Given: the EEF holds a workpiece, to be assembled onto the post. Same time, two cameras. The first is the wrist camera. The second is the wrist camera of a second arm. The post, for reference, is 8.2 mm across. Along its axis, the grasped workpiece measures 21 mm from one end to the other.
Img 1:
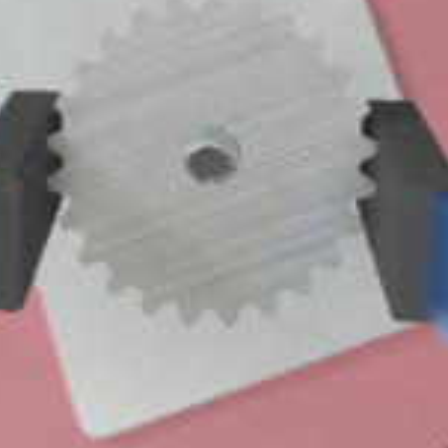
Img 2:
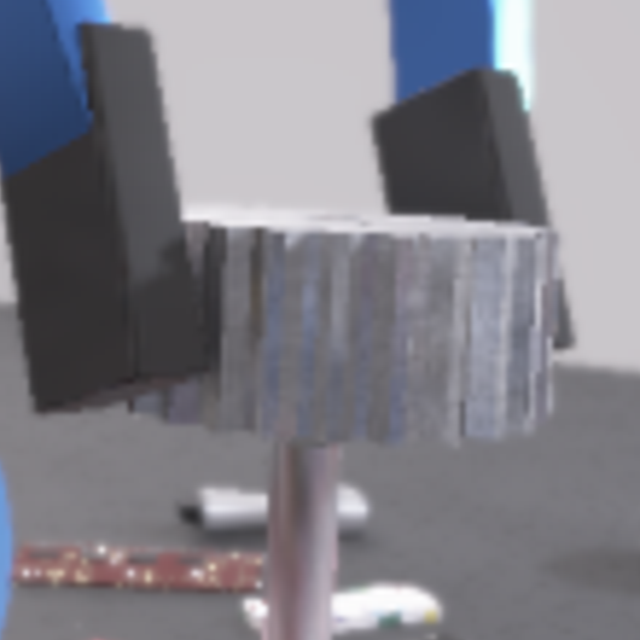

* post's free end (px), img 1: [208, 170]
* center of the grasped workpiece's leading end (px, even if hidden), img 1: [210, 151]
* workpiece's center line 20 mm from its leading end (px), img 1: [211, 155]
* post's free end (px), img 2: [307, 439]
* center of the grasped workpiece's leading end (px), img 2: [327, 401]
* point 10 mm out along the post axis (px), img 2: [311, 353]
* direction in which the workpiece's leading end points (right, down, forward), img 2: [-0.05, 0.99, 0.11]
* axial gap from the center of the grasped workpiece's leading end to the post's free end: 5.0 mm
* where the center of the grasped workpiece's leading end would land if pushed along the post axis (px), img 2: [325, 445]
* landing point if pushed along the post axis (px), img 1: [210, 150]
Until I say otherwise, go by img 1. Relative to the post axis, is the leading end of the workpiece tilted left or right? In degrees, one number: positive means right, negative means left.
0
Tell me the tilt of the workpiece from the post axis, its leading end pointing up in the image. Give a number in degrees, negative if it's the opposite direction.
0
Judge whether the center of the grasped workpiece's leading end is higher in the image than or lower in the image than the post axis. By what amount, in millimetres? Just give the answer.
higher, 3.3 mm
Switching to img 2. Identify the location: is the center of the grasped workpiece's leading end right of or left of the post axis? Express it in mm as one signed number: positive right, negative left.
2.1
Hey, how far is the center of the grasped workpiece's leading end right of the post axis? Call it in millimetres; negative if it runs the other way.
2.1
